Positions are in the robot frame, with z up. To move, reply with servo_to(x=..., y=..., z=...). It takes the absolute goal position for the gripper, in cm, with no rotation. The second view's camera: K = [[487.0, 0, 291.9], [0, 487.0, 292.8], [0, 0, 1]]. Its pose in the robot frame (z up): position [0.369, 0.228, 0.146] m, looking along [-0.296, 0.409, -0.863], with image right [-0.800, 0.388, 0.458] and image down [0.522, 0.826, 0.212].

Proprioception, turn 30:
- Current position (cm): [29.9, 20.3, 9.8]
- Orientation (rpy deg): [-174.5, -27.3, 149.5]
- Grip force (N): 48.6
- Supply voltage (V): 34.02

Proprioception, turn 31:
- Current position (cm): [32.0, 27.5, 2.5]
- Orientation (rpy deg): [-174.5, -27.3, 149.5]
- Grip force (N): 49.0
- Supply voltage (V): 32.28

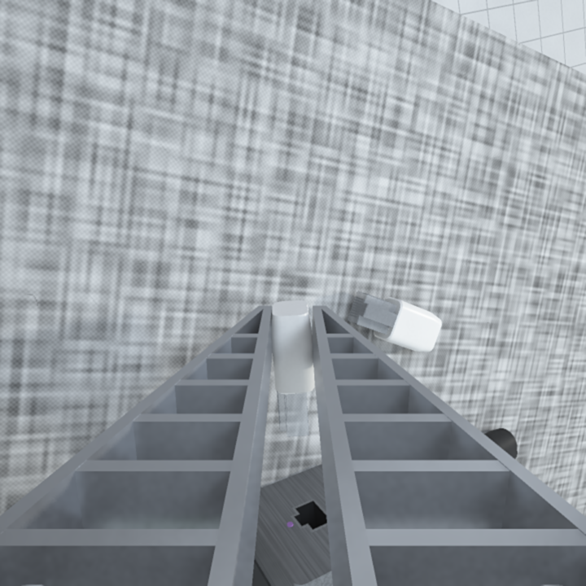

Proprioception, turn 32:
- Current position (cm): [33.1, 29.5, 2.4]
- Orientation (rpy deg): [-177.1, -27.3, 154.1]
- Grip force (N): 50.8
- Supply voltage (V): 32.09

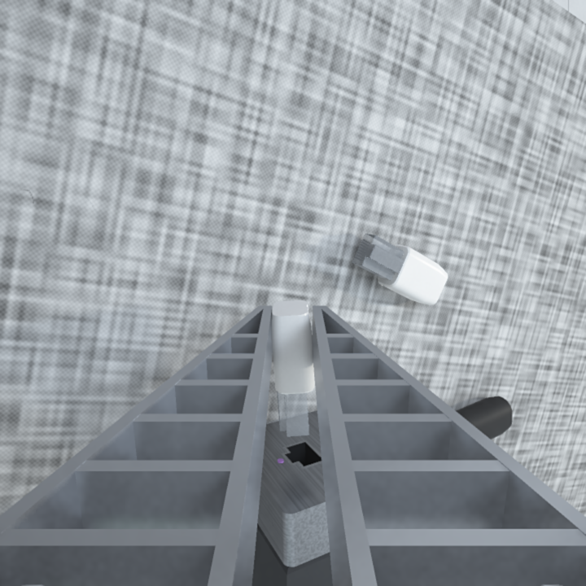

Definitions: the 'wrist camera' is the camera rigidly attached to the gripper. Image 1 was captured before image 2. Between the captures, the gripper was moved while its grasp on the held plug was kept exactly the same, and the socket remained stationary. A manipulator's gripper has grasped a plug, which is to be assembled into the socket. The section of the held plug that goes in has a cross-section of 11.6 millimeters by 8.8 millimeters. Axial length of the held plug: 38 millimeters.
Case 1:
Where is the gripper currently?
[33.1, 29.5, 2.4]
